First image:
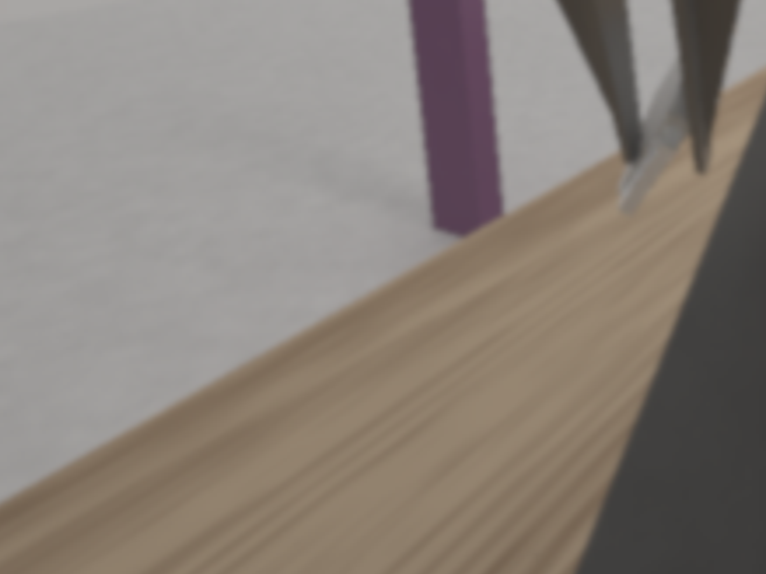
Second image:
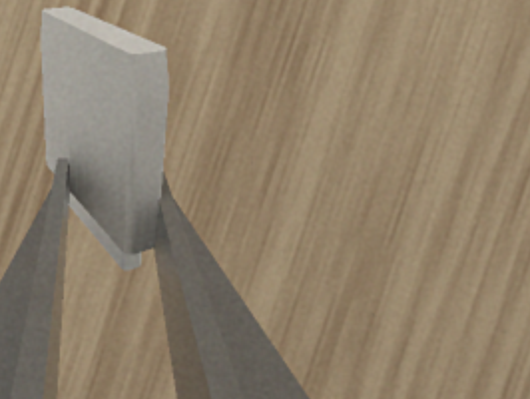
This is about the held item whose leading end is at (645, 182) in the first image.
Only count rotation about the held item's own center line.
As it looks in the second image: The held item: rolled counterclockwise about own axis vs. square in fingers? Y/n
yes
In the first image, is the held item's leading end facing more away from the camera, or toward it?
toward
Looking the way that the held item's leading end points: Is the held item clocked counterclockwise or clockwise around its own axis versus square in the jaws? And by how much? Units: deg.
26.2 degrees counterclockwise
